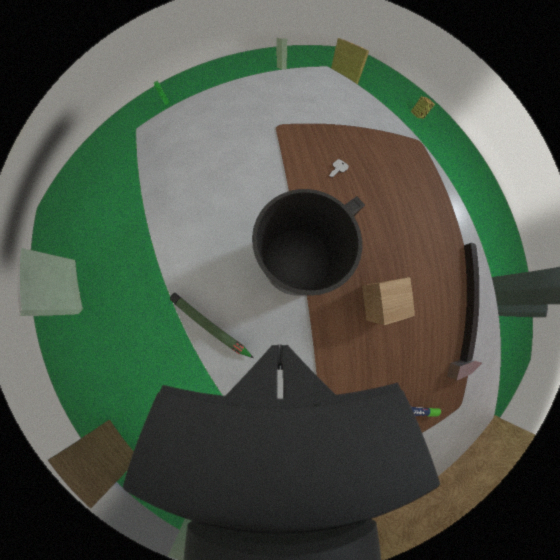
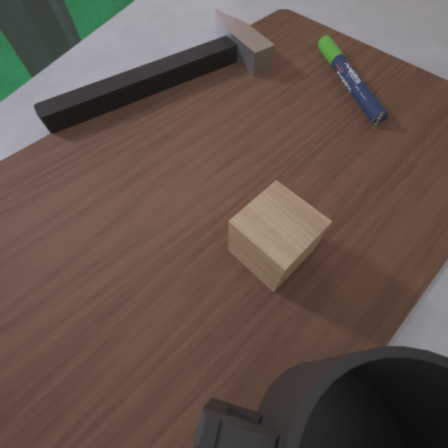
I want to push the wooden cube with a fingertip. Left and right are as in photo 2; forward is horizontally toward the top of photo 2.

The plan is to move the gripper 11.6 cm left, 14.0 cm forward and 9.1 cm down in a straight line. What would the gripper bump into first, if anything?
The wooden cube
